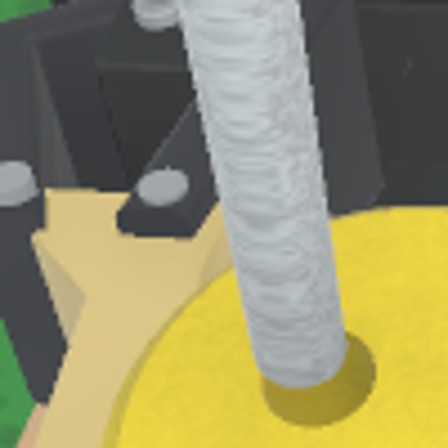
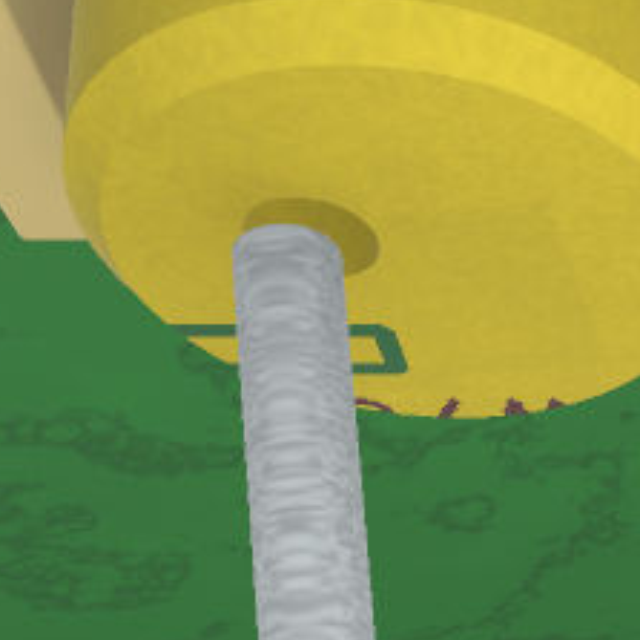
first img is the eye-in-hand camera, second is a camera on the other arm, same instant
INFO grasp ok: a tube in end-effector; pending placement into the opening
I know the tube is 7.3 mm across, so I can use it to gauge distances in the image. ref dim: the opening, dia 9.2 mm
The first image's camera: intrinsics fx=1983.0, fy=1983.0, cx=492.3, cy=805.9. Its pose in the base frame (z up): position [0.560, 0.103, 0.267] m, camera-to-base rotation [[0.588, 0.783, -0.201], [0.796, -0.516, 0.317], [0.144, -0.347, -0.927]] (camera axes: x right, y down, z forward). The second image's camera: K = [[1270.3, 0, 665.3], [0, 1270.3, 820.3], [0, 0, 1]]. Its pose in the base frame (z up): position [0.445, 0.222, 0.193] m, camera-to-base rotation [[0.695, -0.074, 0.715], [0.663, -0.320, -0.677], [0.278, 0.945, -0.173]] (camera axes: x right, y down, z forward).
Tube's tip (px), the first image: [299, 348]
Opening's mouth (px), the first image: [318, 377]
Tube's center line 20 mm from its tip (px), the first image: [269, 177]
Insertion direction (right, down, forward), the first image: [0.14, 0.37, 0.92]
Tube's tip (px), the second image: [287, 258]
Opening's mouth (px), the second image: [312, 239]
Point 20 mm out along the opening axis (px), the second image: [298, 512]
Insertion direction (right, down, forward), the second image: [0.00, -0.99, 0.16]
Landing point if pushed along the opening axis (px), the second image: [289, 230]
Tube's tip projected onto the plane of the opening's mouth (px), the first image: [305, 364]
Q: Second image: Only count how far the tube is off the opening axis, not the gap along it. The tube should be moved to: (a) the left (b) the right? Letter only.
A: b
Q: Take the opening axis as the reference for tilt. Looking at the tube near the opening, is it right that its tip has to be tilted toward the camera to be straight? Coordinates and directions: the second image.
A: Yes
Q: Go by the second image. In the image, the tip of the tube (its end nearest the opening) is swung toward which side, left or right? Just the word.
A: left
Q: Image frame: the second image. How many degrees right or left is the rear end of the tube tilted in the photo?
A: 6° right.
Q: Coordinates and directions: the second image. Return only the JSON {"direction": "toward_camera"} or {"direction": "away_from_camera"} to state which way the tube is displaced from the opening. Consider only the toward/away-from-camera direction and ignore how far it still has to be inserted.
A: {"direction": "toward_camera"}
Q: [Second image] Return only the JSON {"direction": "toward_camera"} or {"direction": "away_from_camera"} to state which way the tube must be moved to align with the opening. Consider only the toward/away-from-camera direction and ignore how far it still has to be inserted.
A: {"direction": "away_from_camera"}
